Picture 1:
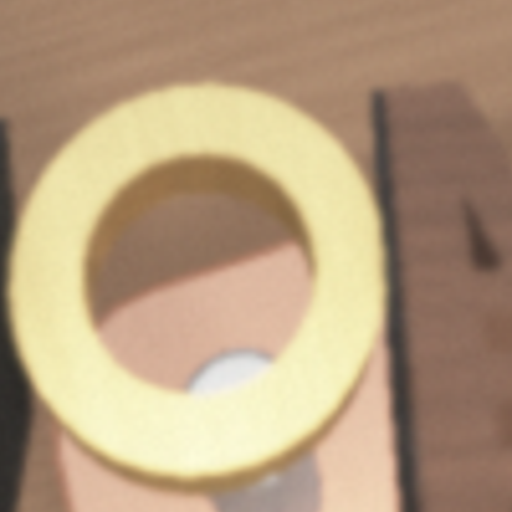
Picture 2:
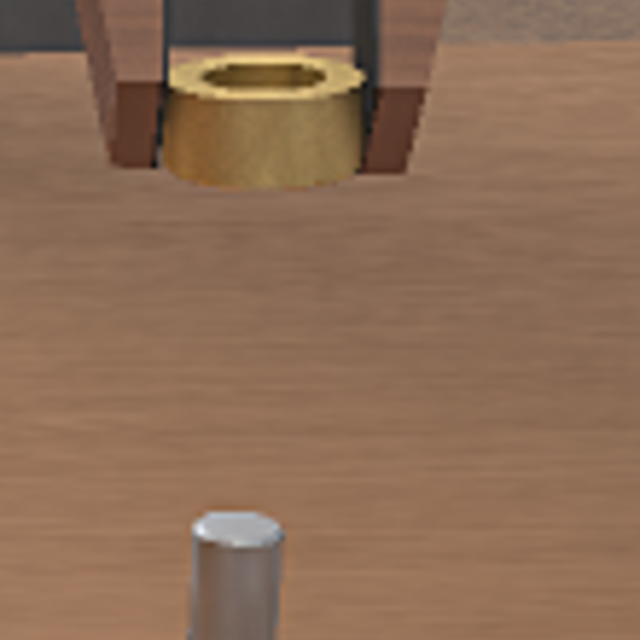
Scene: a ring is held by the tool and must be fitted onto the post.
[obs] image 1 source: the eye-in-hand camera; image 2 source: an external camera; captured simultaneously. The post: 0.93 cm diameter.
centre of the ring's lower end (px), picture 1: (203, 306)
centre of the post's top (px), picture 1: (241, 416)
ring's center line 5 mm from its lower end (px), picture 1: (201, 287)
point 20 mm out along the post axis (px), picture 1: (224, 367)
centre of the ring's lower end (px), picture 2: (261, 165)
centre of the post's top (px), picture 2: (239, 524)
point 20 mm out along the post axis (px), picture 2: (250, 344)
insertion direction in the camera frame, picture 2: [0.01, 0.95, 0.31]
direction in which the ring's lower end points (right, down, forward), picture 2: [0.05, 0.95, 0.31]
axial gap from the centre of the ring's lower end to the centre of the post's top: 39.1 mm
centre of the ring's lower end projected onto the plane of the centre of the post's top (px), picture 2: (239, 525)
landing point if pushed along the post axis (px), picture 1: (241, 414)
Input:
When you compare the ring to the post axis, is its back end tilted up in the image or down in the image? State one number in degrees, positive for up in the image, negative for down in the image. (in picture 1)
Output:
0
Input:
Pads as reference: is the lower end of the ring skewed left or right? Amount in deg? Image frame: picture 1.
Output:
left, 3 degrees
